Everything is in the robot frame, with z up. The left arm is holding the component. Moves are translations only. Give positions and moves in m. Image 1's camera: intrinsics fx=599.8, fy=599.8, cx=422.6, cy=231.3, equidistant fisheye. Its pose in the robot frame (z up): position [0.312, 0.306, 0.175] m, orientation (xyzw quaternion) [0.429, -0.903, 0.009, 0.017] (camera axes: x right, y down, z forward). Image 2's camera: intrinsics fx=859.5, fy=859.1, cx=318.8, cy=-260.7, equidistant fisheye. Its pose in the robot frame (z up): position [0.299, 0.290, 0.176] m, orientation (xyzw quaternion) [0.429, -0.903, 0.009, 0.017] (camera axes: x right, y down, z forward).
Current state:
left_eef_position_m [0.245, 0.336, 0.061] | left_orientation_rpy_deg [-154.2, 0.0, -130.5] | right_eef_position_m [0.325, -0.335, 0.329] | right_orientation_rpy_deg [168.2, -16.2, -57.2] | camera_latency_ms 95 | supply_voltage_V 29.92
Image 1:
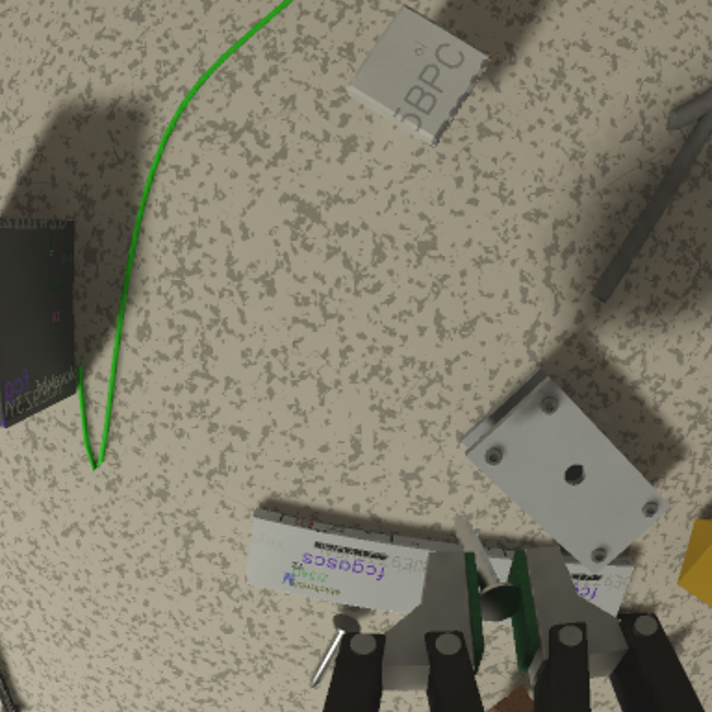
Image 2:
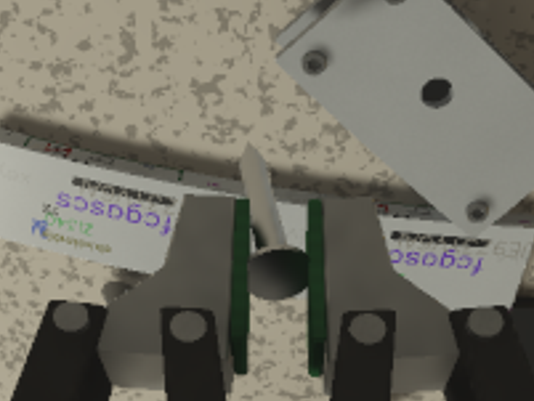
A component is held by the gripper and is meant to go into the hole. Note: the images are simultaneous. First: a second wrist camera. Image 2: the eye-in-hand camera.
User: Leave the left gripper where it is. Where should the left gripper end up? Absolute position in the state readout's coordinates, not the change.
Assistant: [0.245, 0.336, 0.061]
